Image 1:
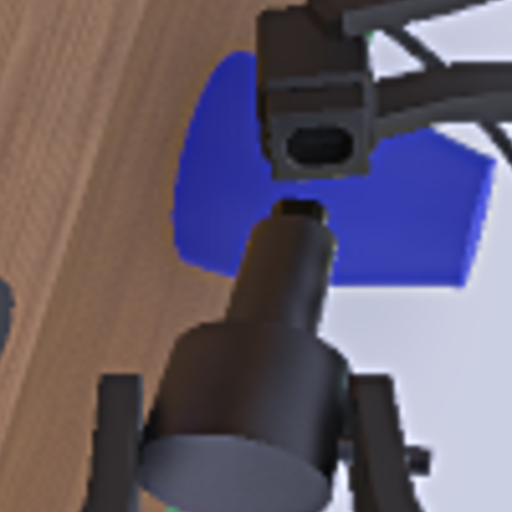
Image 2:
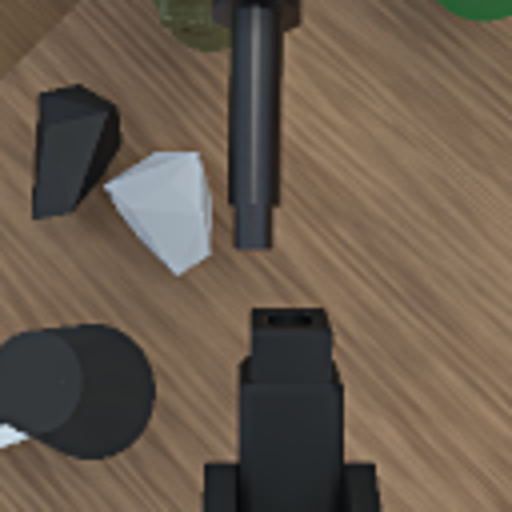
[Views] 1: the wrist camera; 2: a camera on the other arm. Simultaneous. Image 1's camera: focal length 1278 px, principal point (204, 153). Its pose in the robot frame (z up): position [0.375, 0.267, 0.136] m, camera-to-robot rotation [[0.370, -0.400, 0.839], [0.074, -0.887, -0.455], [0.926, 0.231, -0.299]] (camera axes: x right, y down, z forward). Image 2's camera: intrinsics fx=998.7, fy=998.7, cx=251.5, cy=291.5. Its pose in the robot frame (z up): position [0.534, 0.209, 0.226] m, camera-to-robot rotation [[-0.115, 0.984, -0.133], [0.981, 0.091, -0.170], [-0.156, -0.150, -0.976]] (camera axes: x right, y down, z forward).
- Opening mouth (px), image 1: (318, 147)
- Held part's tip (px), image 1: (300, 213)
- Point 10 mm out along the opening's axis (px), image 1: (321, 188)
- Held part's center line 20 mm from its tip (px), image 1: (275, 308)
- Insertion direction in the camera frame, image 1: [0.04, -0.50, 0.86]
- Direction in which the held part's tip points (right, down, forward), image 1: [0.20, -0.50, 0.84]
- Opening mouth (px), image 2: (289, 318)
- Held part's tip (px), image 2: (254, 250)
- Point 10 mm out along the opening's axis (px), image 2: (289, 240)
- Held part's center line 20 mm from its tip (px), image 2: (255, 94)
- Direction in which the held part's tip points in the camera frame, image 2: [-0.01, 1.00, 0.03]
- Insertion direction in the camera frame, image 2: [0.00, 0.98, 0.19]
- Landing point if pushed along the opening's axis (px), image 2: (254, 313)
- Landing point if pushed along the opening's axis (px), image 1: (298, 178)

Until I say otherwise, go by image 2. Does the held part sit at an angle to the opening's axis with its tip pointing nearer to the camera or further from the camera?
Nearer

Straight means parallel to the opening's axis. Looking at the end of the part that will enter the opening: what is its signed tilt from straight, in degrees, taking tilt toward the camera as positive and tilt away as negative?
9.3°

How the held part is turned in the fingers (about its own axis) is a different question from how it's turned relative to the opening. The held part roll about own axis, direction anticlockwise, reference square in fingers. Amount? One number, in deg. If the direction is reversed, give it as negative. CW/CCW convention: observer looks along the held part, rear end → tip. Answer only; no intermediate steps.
0.0

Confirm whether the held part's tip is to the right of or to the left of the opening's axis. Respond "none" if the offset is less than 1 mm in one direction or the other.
Left

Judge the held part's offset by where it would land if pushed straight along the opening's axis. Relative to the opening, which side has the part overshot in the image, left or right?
Left

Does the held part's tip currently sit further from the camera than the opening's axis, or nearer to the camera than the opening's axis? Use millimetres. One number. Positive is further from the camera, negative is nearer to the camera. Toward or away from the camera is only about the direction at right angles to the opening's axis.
+3

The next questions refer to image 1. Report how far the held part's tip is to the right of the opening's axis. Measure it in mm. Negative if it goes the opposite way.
-3

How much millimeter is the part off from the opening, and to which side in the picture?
3 mm to the left
